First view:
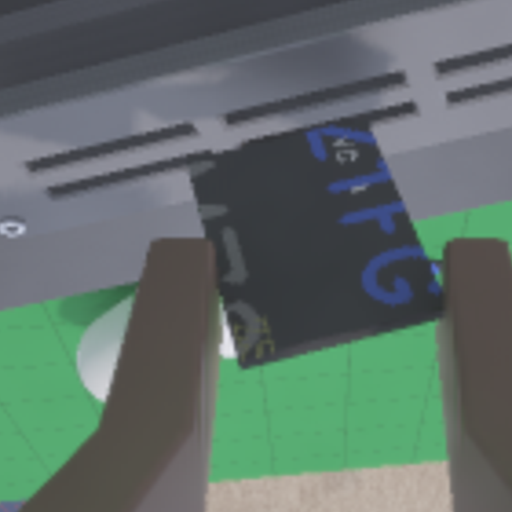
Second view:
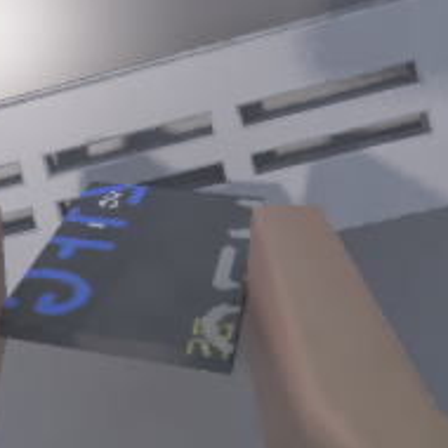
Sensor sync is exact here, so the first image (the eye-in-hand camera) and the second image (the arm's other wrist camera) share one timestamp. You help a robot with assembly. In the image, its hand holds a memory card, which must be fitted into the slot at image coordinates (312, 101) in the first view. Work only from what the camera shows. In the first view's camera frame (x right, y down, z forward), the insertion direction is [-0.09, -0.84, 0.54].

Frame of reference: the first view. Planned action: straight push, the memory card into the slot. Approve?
No. Tilt the memory card's tail end 11° to the left and 12° further from the camera, pivoting on its leading end. Turn it 16° anticlockwise, as seen from its tail end. Shift the memory card 5.0 mm to the right and 1.2 mm nearer to the camera. Then slide it straight in.
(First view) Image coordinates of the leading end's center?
(277, 143)
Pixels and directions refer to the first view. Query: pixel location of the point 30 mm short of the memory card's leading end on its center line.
(340, 325)
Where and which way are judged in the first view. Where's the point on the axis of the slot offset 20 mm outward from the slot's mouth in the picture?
(326, 235)
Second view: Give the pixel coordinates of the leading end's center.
(175, 195)
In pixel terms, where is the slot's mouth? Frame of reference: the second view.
(141, 193)
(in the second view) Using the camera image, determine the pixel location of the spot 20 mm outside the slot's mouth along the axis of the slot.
(129, 237)
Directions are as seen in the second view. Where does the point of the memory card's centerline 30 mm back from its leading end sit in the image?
(112, 333)
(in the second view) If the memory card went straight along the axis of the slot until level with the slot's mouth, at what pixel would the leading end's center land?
(176, 185)
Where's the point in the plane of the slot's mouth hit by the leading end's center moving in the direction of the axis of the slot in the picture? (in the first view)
(274, 109)
